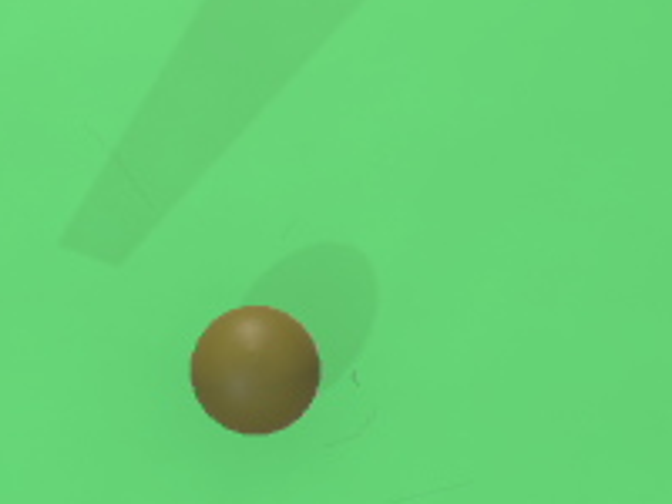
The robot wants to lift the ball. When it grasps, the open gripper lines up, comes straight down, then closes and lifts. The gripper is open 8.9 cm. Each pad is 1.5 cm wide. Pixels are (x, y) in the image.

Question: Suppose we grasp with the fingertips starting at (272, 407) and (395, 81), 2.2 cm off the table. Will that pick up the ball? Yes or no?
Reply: No
